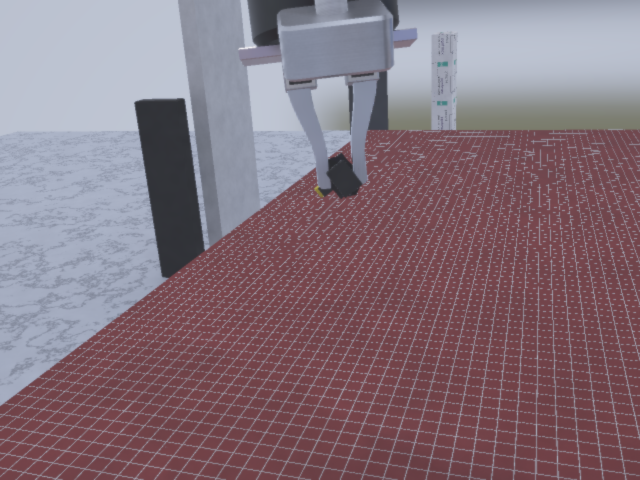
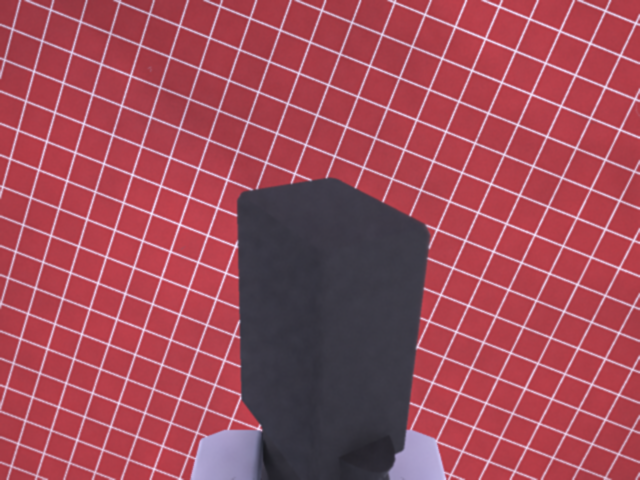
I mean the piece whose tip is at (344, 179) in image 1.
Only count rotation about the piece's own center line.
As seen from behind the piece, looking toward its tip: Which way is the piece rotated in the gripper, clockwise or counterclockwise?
Clockwise
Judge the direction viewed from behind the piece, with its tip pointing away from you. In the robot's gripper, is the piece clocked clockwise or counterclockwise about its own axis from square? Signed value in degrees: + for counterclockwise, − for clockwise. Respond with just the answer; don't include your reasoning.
-32
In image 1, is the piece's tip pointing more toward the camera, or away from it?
Toward
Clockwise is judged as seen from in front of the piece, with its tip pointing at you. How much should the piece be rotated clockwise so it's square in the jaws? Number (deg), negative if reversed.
+32
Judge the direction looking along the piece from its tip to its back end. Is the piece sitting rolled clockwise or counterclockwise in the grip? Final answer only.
Counterclockwise
